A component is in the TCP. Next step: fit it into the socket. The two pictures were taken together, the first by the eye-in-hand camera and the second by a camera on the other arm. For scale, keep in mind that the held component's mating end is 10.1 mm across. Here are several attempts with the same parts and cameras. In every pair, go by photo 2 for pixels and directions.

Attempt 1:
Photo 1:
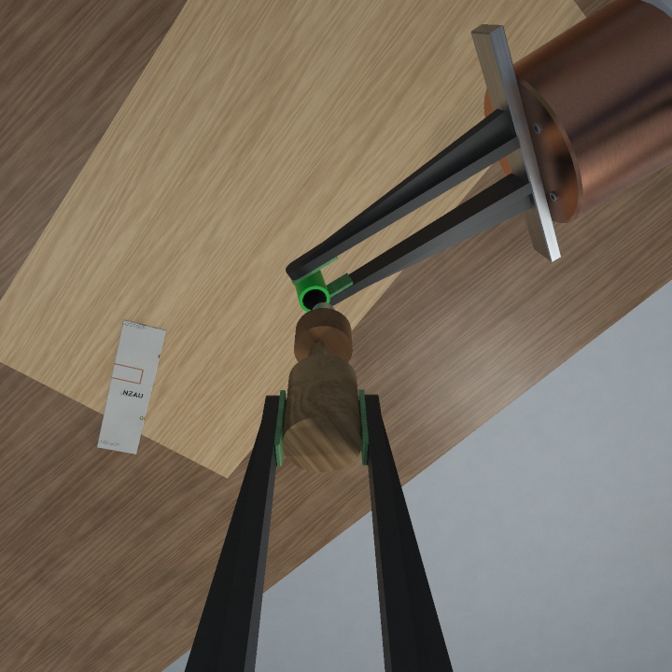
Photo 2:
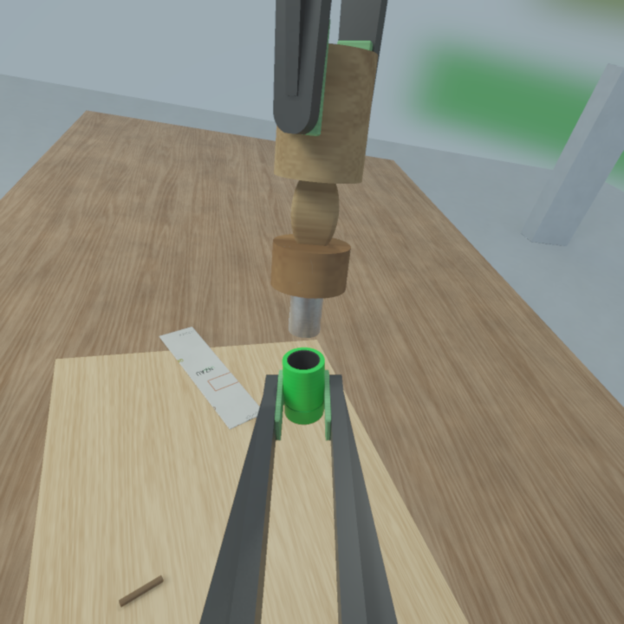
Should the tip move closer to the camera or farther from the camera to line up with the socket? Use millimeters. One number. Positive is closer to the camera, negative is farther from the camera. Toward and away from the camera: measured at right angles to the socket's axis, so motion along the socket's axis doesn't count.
-2.6
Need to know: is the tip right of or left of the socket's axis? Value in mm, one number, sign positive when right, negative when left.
0.3
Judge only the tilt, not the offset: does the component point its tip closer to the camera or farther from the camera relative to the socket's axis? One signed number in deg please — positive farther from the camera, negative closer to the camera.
-9
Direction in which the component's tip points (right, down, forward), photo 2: [-0.09, 0.92, 0.38]

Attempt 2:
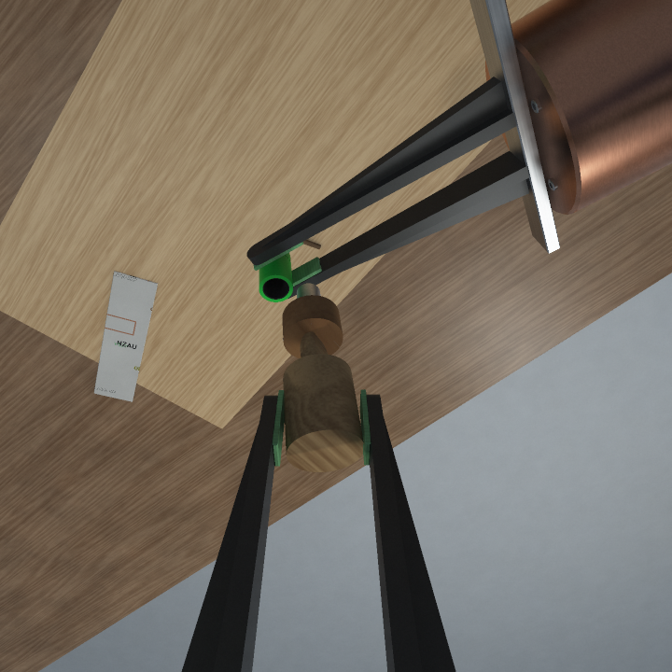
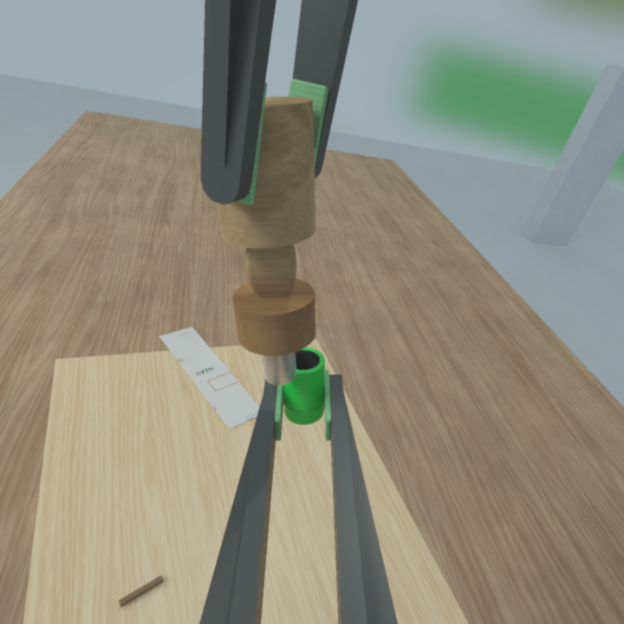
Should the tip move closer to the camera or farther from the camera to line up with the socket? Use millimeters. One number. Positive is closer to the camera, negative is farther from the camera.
-11.2
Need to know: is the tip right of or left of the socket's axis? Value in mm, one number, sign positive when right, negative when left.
-7.7
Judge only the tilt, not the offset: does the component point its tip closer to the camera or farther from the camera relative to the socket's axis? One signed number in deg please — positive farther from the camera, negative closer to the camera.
-1
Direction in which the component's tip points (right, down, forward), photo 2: [0.03, 0.87, 0.50]

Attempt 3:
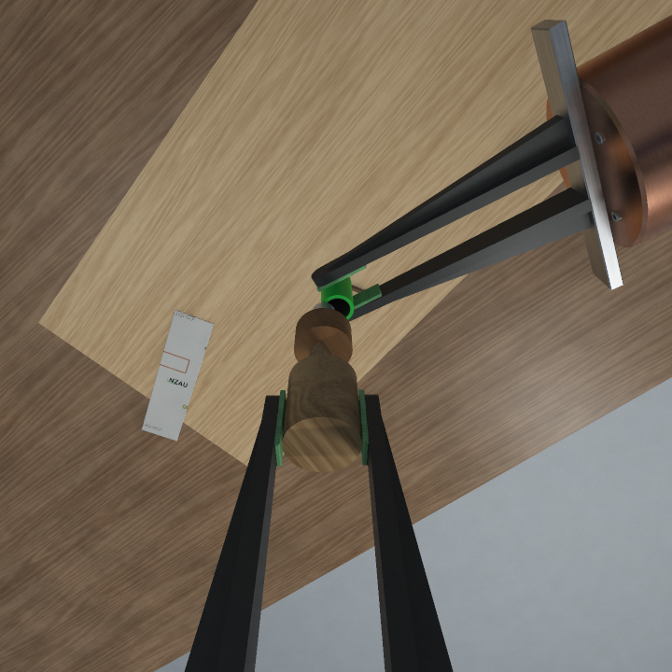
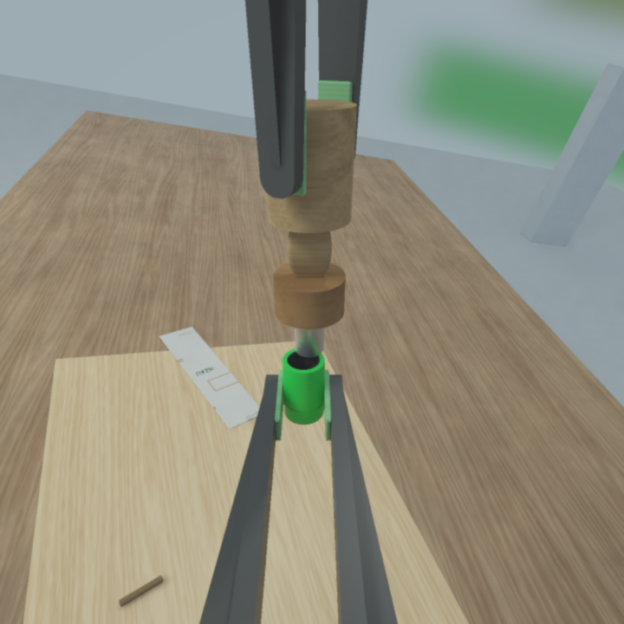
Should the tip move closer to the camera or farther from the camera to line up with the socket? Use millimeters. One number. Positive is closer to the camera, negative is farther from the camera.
5.8
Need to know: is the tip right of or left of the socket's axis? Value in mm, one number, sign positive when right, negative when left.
2.1
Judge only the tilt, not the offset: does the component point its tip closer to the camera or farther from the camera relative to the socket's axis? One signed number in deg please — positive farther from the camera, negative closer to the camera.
0
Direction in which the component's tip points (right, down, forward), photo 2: [0.00, 0.86, 0.51]

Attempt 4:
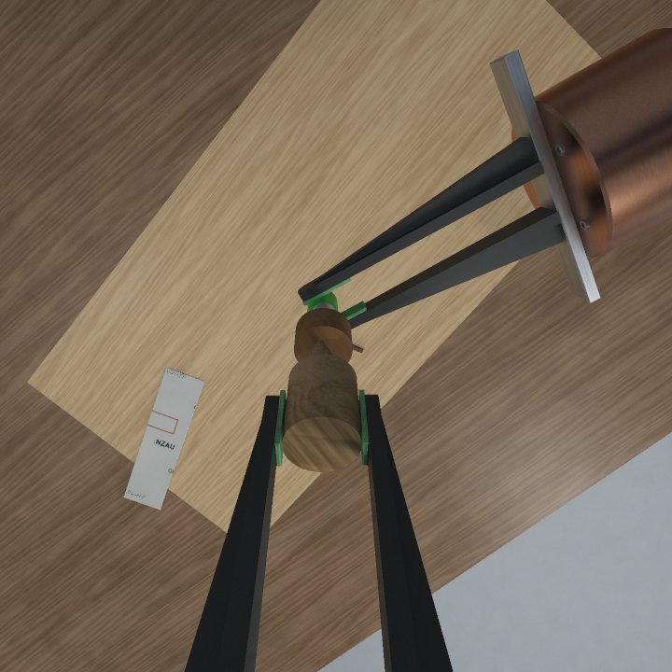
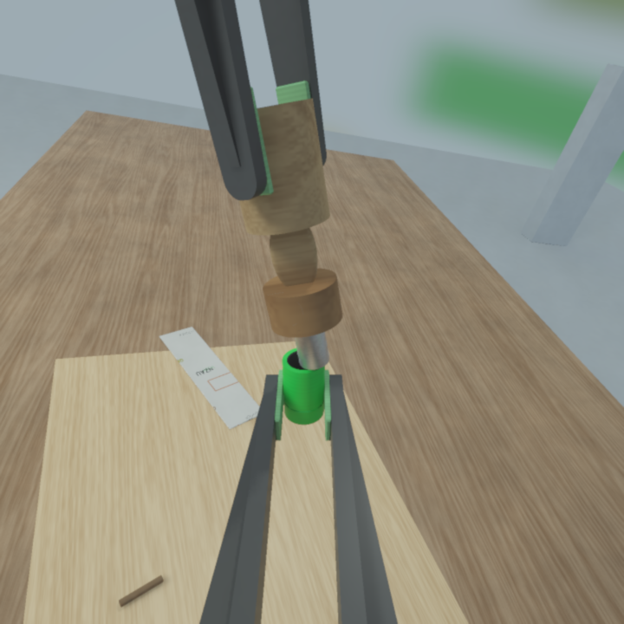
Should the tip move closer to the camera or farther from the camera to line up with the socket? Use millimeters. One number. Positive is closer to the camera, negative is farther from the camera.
-2.6
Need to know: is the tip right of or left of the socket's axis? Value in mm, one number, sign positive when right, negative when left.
3.8
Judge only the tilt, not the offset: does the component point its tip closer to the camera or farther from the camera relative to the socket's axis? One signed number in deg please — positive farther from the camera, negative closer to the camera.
-6
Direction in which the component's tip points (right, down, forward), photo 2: [0.17, 0.89, 0.41]

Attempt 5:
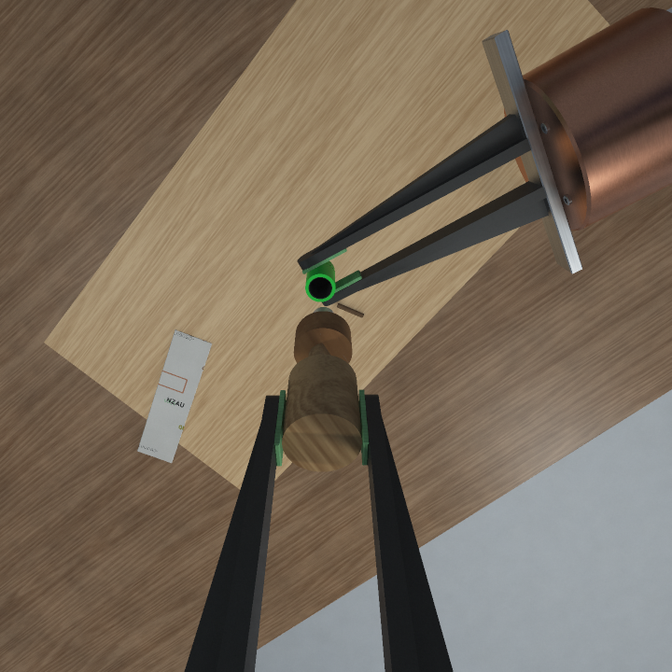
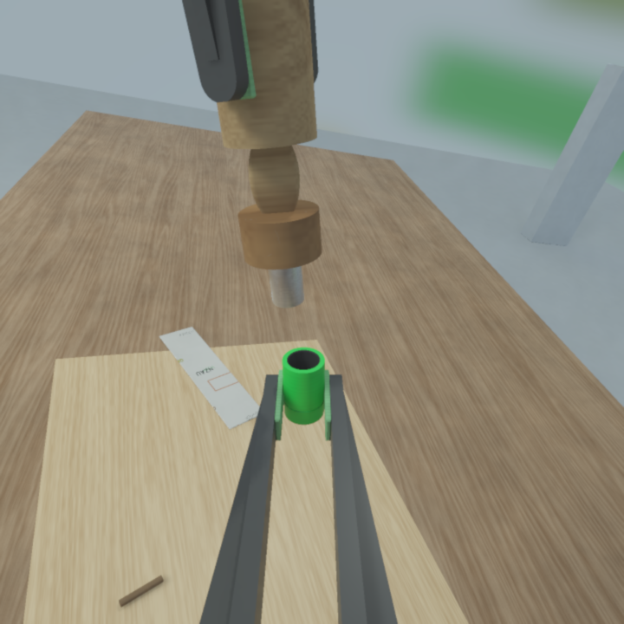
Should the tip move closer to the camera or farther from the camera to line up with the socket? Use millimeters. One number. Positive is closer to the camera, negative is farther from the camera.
0.7
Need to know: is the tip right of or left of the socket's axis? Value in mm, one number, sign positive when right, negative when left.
-4.5
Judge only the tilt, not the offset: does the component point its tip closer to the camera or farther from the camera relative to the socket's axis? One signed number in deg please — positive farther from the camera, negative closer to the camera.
-2
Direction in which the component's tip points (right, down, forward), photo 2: [0.07, 0.87, 0.48]

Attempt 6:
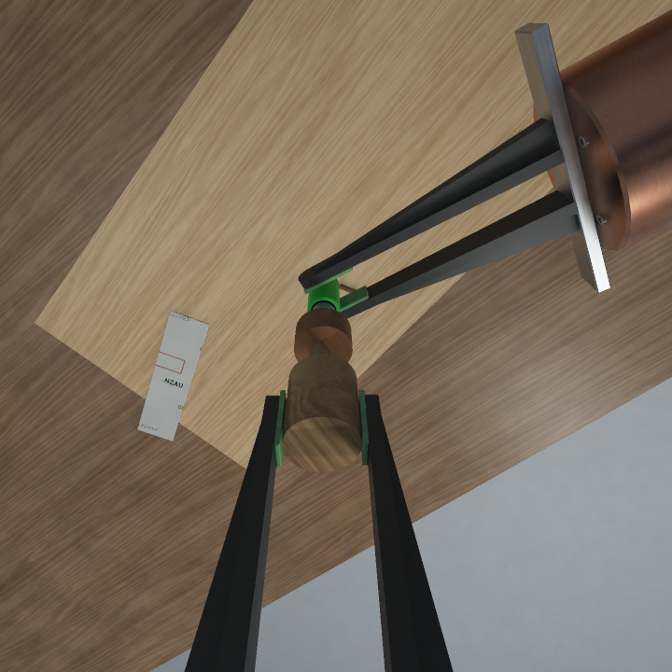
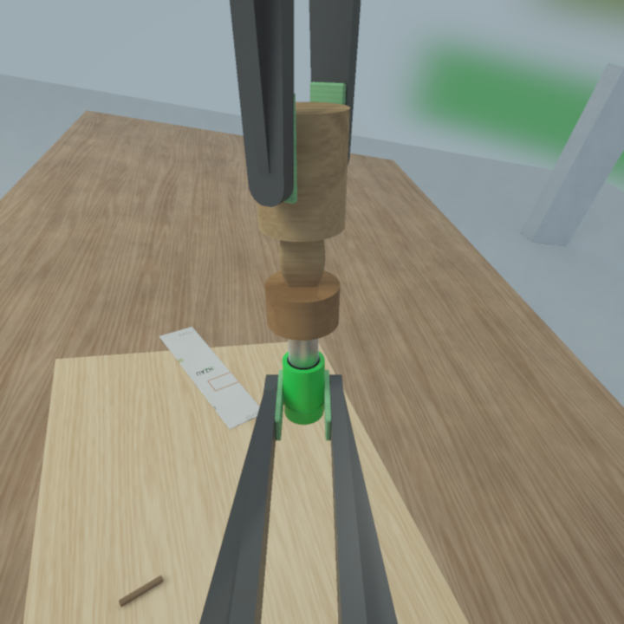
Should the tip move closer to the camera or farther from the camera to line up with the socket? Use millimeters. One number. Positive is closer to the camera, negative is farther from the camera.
0.0
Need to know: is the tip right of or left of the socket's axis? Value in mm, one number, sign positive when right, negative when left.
0.0
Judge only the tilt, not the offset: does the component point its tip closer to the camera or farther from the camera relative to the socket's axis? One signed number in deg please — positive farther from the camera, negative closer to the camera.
0
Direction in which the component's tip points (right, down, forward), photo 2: [0.00, 0.86, 0.52]
